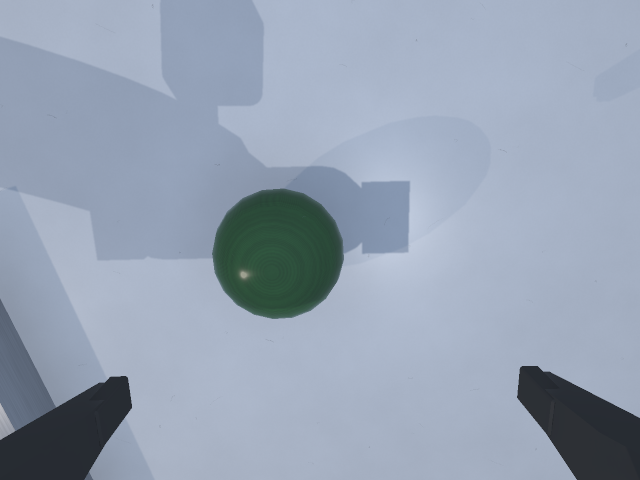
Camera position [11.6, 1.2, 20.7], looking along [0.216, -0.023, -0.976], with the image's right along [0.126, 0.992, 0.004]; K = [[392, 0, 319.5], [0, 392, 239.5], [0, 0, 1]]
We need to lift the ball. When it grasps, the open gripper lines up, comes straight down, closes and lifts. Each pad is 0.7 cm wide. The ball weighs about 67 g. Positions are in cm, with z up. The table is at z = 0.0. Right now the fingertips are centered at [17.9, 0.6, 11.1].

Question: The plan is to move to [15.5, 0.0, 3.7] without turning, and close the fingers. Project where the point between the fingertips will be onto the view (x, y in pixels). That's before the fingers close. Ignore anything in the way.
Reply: [302, 244]

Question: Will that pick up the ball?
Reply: Yes.

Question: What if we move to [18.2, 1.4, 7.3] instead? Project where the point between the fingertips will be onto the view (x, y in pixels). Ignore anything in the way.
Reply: [346, 334]

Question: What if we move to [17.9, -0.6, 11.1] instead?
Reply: [281, 391]

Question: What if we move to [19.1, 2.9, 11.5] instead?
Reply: [417, 425]
